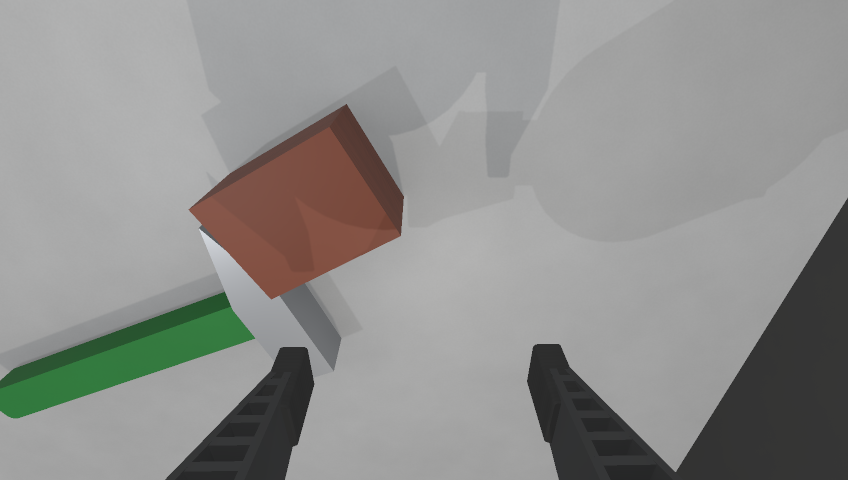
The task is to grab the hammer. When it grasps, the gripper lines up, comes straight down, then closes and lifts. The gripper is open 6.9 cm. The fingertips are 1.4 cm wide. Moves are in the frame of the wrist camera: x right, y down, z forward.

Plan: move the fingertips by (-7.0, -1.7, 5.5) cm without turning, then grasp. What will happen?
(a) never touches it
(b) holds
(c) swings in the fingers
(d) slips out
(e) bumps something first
b

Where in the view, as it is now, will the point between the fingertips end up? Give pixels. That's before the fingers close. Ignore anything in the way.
(267, 289)

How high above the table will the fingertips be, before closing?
1.1 cm

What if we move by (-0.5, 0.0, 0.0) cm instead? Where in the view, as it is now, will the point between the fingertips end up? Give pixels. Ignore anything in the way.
(403, 365)

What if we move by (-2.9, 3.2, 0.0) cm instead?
(328, 466)

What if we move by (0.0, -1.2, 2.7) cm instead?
(421, 313)

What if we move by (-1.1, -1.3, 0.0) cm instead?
(384, 322)
